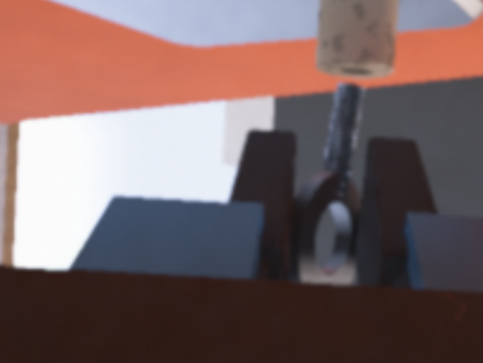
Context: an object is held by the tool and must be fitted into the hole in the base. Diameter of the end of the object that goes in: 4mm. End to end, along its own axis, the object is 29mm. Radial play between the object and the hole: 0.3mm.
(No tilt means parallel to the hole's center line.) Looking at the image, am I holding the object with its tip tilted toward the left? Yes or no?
No
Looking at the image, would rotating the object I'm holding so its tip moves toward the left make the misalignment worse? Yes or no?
No
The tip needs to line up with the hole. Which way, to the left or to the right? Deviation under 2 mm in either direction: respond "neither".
neither
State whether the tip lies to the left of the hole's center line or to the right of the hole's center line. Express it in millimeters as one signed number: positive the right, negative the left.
-0.3
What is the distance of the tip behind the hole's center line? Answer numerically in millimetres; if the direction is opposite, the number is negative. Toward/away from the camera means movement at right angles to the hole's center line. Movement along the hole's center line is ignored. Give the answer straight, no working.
-1.0
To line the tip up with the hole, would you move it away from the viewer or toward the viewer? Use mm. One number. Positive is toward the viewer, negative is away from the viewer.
-1.0
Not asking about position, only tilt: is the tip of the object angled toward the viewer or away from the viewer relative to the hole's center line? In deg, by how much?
away, 7°
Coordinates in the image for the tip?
(351, 86)
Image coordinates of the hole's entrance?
(354, 71)
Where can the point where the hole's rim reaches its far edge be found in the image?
(354, 74)
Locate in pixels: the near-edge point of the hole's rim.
(354, 68)
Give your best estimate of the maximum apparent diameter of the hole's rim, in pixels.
34 px
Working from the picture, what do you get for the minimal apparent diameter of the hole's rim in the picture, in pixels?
7 px
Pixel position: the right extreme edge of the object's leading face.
(365, 88)
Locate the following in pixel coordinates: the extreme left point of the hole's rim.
(337, 70)
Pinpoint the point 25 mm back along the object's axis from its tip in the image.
(320, 270)
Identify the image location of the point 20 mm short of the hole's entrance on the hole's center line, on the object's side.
(345, 218)
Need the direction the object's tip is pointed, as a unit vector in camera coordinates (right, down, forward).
[0.16, -0.98, 0.08]
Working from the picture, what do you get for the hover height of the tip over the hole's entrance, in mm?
2.2 mm
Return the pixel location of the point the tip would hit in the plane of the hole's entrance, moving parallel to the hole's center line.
(352, 69)
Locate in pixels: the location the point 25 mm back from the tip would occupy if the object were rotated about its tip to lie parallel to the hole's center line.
(339, 271)
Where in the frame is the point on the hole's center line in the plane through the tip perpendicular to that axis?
(353, 87)
